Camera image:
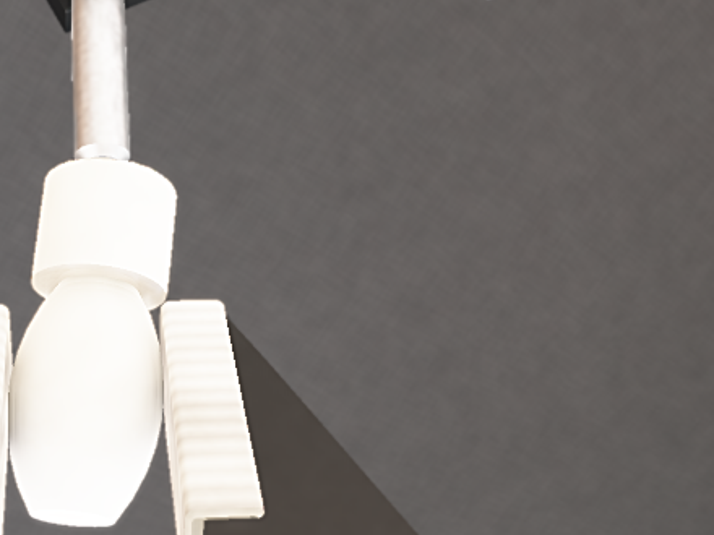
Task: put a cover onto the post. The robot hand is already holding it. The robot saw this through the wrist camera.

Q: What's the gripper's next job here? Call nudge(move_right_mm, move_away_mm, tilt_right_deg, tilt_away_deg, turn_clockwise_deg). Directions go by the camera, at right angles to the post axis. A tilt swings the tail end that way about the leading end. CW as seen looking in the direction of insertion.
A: nudge(-0.9, 11.1, 8, 1, 0)
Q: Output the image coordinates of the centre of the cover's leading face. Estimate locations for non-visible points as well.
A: [110, 188]
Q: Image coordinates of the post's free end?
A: [102, 164]
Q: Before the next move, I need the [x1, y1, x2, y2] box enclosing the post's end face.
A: [83, 155, 121, 173]
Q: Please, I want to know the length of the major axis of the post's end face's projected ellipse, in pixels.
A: 38 px
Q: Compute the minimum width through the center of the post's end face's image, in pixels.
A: 17 px
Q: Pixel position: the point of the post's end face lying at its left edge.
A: [83, 164]
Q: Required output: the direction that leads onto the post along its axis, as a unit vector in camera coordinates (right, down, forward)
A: [-0.05, -0.95, 0.30]
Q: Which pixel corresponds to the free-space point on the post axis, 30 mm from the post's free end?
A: [109, 408]
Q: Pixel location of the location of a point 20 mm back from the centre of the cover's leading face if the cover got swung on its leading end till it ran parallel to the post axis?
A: [116, 366]
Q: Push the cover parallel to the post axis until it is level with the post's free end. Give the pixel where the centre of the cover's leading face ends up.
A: [108, 118]
